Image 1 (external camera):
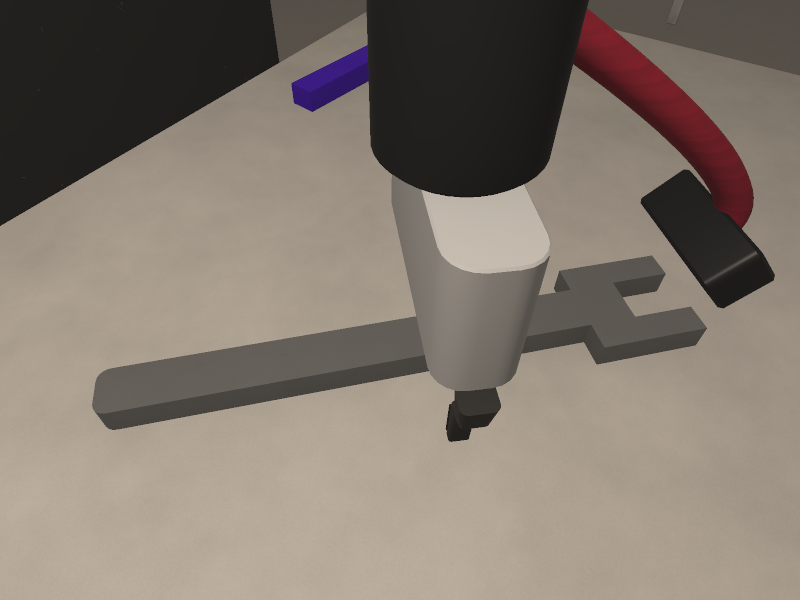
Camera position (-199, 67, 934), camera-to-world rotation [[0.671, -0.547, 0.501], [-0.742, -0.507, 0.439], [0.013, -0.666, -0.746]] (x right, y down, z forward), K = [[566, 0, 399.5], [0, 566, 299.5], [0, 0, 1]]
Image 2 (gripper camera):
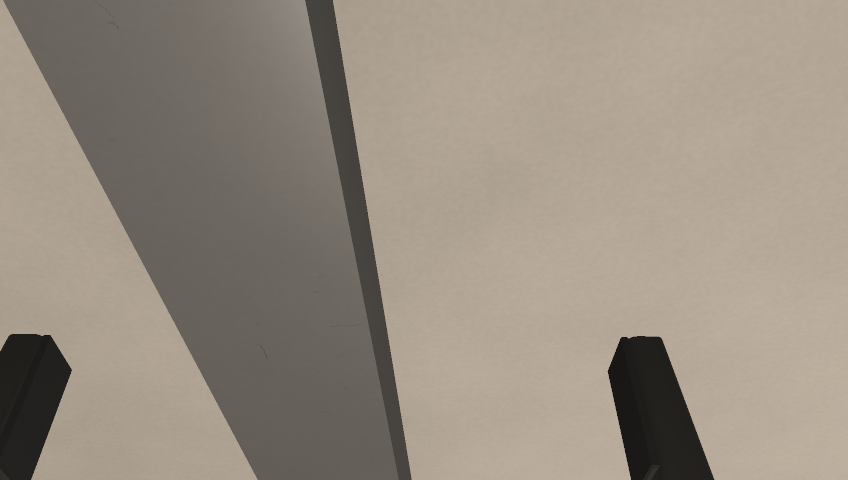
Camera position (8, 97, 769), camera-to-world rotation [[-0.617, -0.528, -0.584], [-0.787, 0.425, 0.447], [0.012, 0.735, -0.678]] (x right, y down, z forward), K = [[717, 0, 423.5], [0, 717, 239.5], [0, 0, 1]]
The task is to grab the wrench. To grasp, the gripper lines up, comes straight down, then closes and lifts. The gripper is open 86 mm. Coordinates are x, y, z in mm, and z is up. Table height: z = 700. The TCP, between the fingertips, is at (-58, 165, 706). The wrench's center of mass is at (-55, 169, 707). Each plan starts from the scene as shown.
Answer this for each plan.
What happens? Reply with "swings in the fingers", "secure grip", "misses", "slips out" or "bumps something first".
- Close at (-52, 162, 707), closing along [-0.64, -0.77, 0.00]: secure grip
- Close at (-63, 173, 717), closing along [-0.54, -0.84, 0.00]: misses
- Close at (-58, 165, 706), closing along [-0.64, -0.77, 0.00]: secure grip
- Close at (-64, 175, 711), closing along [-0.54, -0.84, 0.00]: secure grip
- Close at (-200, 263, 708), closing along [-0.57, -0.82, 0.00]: misses
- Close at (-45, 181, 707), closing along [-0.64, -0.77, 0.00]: secure grip
